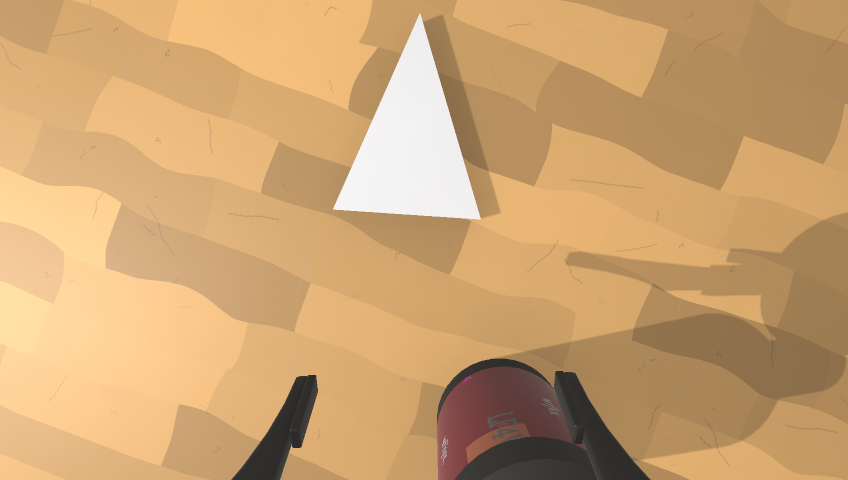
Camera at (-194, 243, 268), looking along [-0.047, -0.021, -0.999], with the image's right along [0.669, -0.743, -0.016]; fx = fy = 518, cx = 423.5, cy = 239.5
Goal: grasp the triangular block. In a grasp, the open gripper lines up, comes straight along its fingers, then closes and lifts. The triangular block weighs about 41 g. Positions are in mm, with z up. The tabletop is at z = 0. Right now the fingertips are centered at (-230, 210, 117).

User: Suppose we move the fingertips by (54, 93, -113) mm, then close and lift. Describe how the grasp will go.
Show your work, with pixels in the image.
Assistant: Open fingertips: (299, 110) and (437, 107)
Their height above the table: 4 mm
Way in: a finger hits the triangular block at (439, 115).
Answer: A finger hits the triangular block on the way in.
